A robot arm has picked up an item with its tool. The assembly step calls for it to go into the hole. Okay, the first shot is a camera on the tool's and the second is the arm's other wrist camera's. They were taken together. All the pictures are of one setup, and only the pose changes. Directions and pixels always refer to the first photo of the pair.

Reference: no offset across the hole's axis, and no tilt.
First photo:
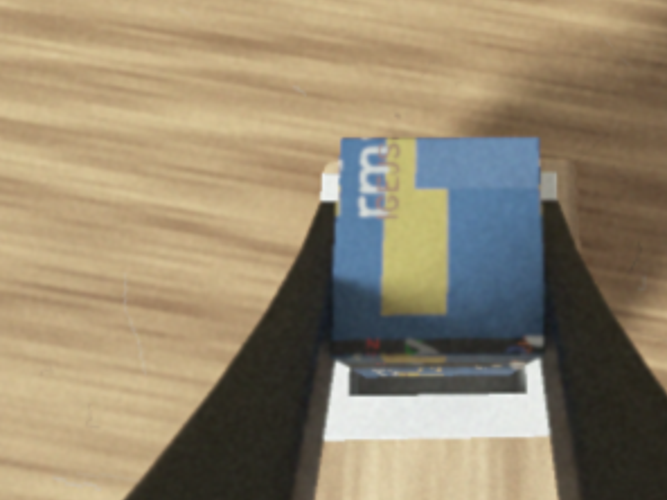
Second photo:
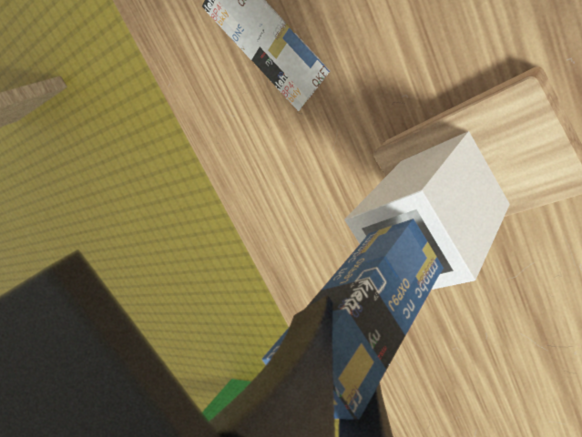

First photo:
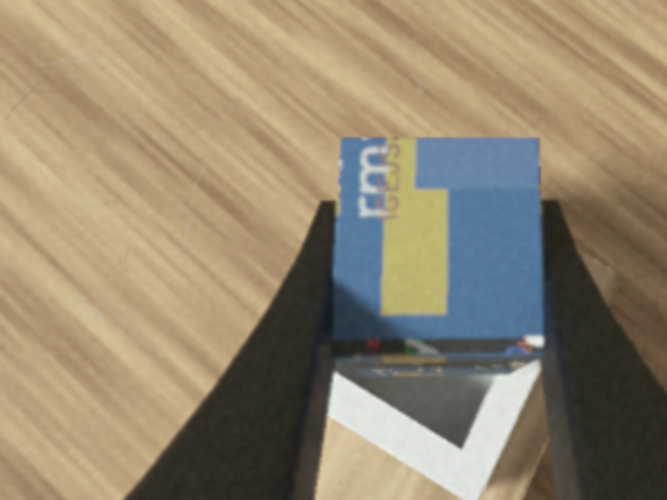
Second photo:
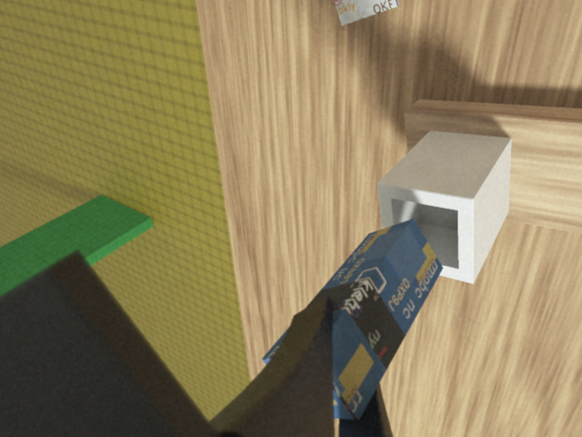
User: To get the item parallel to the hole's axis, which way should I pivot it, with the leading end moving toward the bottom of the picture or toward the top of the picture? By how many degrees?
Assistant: down, 1°

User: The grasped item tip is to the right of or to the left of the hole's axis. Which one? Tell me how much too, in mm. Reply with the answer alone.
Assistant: right, 1.5 mm

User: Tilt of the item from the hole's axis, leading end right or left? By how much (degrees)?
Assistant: 0°

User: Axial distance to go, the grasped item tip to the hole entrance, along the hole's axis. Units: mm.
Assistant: 13.3 mm

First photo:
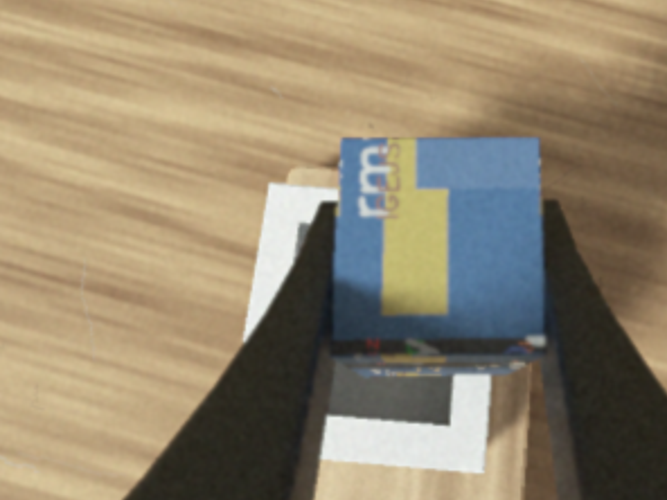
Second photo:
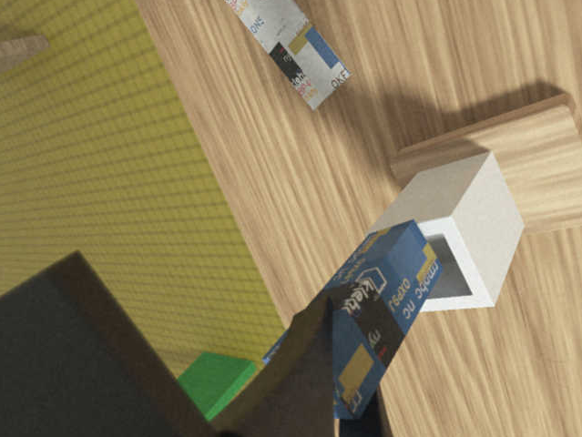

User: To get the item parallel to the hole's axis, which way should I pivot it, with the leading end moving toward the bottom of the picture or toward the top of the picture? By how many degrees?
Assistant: 0°

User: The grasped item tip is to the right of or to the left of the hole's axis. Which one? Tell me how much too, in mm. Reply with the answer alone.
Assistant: right, 10.9 mm

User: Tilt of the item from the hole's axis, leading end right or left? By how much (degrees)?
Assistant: 0°

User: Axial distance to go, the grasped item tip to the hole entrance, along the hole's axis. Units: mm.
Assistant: 1.0 mm
